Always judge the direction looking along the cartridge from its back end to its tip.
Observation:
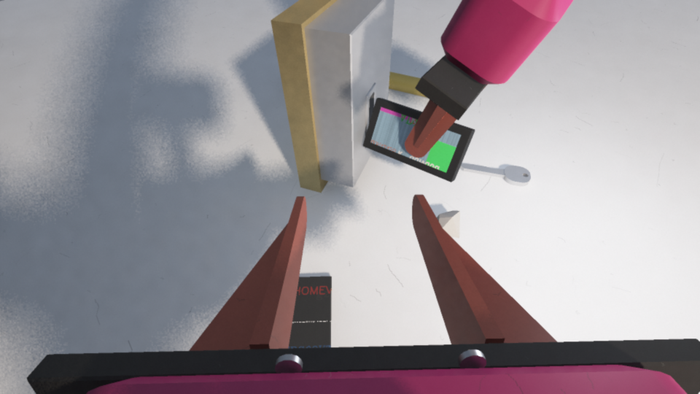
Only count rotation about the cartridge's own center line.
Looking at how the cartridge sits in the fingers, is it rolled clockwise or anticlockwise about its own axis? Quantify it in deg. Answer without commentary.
Clockwise, 29°

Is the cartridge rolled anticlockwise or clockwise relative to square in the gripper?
Clockwise
